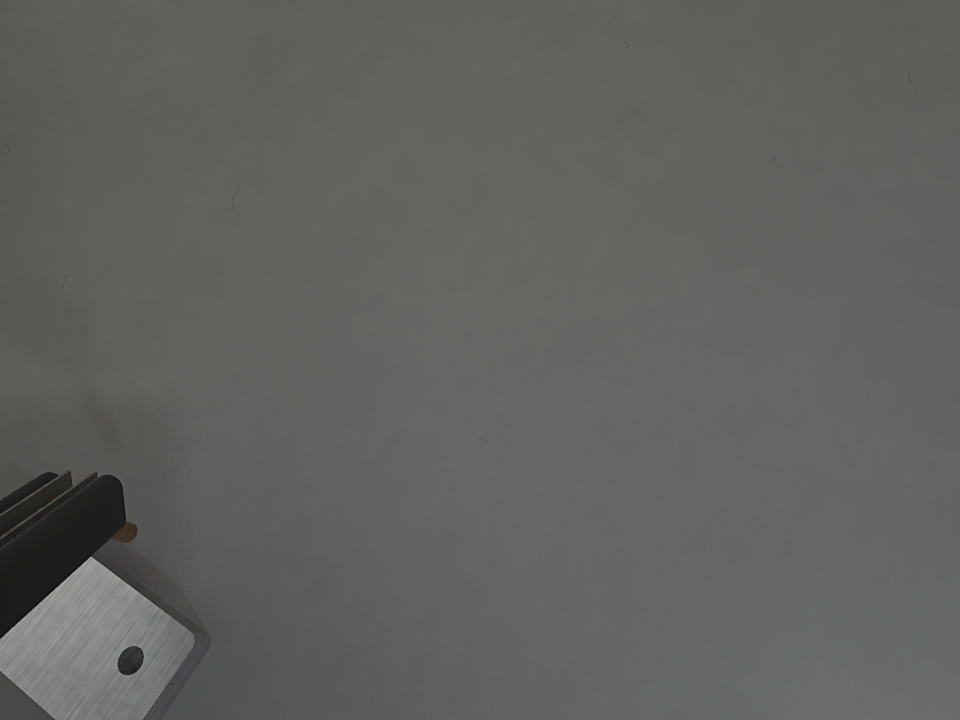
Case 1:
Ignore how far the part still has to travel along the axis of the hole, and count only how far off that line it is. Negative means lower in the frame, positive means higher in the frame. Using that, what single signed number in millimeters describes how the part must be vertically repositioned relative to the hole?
-24.9 mm
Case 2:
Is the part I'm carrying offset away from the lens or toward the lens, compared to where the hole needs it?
It's offset away from the lens.
